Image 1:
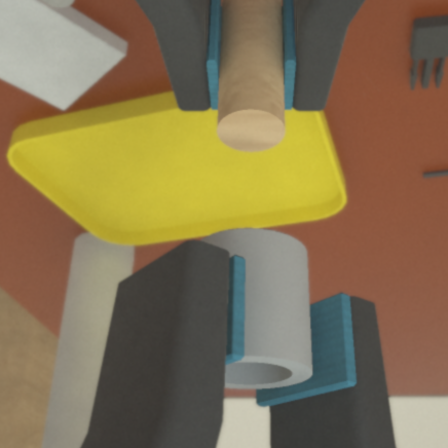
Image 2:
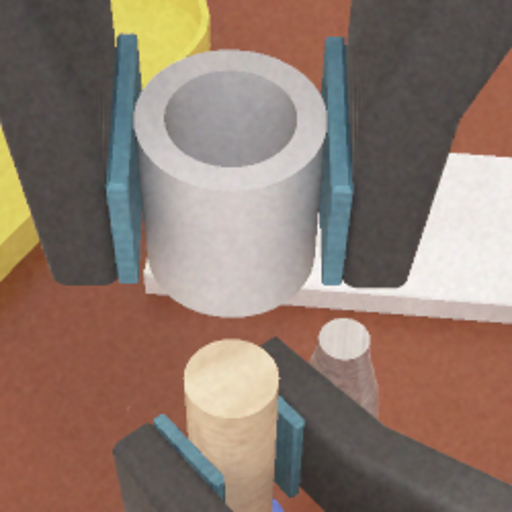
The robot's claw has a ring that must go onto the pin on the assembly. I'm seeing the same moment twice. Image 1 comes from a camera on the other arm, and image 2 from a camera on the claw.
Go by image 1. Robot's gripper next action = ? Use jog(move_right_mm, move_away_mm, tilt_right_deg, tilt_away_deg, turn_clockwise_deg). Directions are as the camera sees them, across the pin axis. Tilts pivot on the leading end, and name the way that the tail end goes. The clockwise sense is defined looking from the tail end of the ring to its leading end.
jog(0.1, 0.1, 0, 0, 0)
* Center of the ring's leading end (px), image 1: (249, 254)
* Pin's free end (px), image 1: (251, 131)
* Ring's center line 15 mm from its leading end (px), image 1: (248, 336)
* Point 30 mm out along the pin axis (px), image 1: (250, 269)
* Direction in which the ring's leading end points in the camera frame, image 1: [0.00, -0.88, 0.48]
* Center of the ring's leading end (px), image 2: (231, 251)
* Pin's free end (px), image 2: (231, 378)
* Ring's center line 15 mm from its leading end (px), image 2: (231, 160)
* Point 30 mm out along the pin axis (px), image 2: (229, 235)
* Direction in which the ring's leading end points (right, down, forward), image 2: [-0.02, 0.45, 0.89]
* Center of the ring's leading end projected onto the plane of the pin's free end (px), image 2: (232, 378)
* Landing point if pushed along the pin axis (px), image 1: (250, 131)
